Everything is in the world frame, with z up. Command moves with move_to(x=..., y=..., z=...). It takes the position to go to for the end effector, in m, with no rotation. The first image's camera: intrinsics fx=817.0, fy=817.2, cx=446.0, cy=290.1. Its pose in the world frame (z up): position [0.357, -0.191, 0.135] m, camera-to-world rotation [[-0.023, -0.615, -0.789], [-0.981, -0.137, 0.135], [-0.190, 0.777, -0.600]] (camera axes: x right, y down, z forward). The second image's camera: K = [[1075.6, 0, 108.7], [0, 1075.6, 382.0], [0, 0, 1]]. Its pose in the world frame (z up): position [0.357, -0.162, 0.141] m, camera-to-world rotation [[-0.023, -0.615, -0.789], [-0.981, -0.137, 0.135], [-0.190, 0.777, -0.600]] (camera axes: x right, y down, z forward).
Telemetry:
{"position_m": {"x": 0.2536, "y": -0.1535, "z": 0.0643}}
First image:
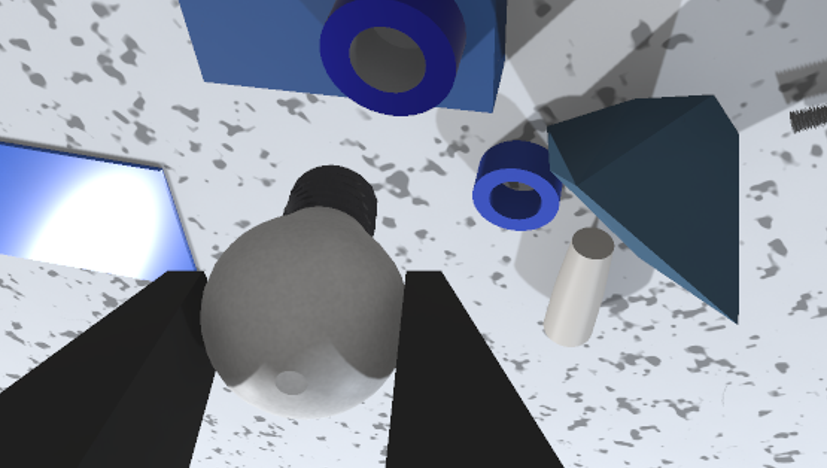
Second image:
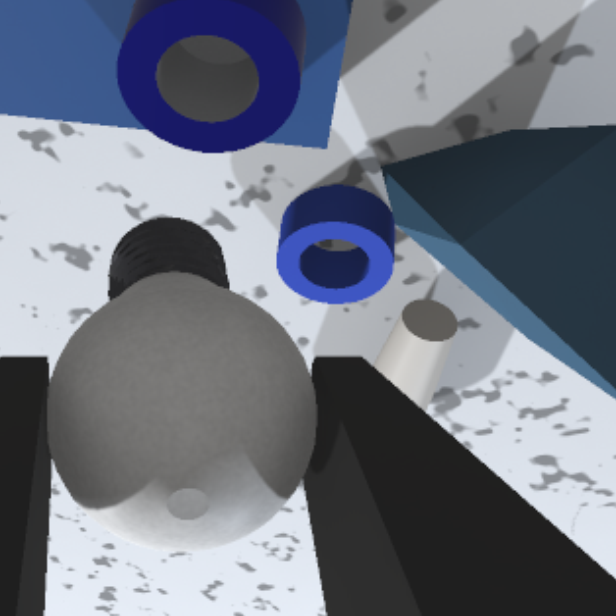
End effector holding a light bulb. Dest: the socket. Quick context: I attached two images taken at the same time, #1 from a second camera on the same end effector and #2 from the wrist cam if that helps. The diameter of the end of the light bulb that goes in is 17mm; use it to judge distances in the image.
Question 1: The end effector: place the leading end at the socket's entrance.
move_to(x=0.2538, y=-0.1534, z=0.0202)
